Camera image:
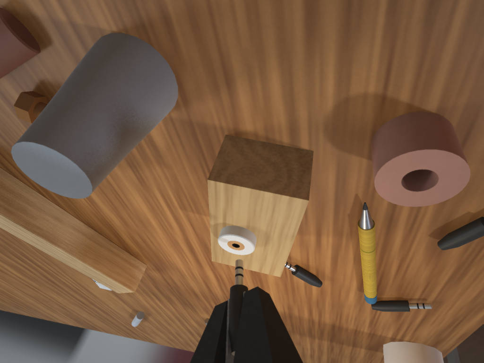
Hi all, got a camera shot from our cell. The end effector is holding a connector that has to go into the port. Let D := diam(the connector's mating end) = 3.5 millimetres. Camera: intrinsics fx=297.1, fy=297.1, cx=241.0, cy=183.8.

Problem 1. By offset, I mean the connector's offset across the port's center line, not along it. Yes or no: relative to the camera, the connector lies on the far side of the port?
No
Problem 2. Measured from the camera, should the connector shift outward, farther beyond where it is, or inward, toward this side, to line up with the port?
Outward
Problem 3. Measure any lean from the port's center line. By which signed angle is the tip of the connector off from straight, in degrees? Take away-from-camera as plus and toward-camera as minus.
+11°
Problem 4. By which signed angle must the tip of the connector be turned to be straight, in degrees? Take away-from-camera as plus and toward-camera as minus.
-11°
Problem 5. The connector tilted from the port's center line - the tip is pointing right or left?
left
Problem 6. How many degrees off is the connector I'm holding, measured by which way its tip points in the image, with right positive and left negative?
-11°
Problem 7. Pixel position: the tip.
(239, 260)
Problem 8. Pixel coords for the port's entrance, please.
(235, 245)
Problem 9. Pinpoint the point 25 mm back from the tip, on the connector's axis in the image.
(238, 315)
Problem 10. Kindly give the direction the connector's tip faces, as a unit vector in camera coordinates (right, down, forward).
[0.00, -0.64, 0.77]
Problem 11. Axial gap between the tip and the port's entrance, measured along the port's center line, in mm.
7.6 mm
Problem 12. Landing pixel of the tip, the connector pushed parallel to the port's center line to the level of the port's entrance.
(242, 245)
